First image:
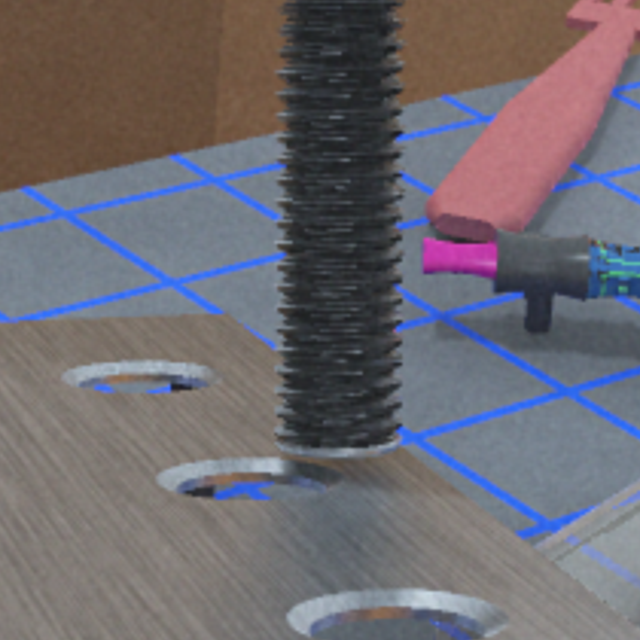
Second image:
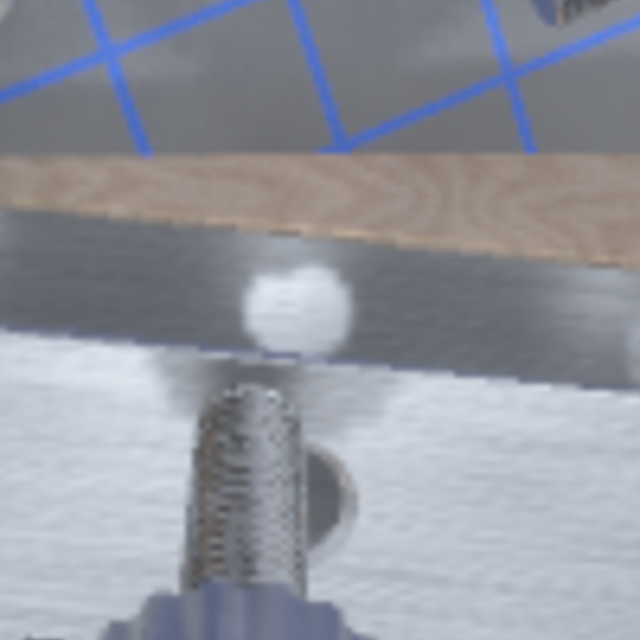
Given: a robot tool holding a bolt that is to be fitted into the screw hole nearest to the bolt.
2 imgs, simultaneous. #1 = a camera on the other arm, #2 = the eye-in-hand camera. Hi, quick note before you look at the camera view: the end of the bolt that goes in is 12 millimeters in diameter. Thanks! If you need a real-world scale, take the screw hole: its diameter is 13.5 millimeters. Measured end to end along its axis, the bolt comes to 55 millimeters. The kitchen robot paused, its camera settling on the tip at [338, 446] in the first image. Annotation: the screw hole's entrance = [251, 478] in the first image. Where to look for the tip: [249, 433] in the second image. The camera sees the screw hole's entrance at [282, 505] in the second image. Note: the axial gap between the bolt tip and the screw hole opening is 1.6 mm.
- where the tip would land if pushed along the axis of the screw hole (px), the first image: [338, 463]
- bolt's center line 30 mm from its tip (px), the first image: [341, 119]
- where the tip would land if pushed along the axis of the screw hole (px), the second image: [250, 425]
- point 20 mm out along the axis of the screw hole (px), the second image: [281, 626]
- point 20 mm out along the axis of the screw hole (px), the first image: [251, 257]
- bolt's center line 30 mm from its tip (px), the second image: [241, 616]
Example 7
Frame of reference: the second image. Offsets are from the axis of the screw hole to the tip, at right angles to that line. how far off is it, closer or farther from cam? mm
closer, 9.5 mm
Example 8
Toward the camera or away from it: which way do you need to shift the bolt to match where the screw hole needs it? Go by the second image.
Away
